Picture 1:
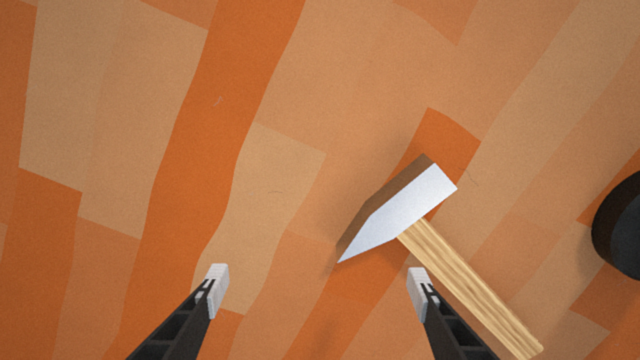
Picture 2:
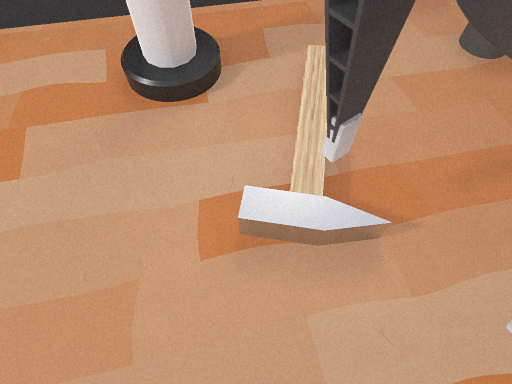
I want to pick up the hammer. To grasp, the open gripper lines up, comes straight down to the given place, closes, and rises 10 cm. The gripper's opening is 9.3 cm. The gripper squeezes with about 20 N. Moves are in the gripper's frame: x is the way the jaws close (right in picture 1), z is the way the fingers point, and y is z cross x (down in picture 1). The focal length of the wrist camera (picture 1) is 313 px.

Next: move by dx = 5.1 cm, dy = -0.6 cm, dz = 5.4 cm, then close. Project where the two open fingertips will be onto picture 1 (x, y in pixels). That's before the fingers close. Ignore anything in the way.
(325, 217) and (462, 220)

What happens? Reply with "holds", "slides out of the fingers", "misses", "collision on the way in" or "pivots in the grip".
holds

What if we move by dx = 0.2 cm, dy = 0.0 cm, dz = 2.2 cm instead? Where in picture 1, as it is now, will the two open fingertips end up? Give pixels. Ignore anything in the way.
(243, 250) and (401, 253)

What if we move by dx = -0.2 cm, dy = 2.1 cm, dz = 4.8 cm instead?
(247, 254) and (382, 257)
